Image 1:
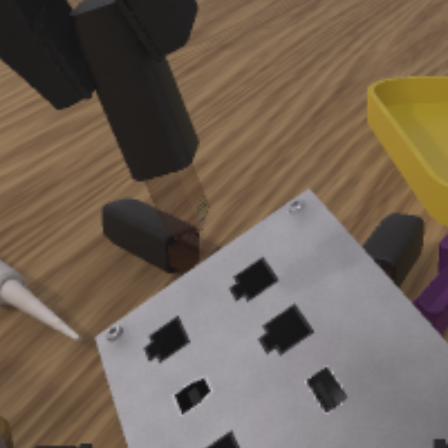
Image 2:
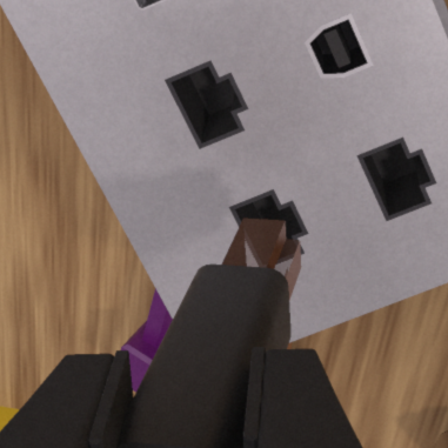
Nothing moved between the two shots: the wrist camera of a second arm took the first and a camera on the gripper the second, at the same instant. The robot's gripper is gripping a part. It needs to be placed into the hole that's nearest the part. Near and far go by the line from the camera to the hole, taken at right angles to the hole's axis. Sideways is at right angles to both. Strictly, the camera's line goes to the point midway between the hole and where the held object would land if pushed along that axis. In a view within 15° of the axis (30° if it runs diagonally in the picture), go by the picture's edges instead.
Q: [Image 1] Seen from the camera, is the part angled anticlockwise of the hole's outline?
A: No
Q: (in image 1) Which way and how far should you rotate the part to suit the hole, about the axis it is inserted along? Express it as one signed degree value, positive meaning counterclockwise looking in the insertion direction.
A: +21.9°
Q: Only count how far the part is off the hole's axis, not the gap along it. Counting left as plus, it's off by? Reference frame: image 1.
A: 4.2 mm
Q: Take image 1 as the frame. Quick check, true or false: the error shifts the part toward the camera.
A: True
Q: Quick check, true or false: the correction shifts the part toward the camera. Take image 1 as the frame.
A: False
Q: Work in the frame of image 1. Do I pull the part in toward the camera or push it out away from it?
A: Push it out away from the camera, 6.7 mm.
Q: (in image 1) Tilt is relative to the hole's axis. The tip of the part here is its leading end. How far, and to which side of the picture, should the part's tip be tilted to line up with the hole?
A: 11.7° to the right
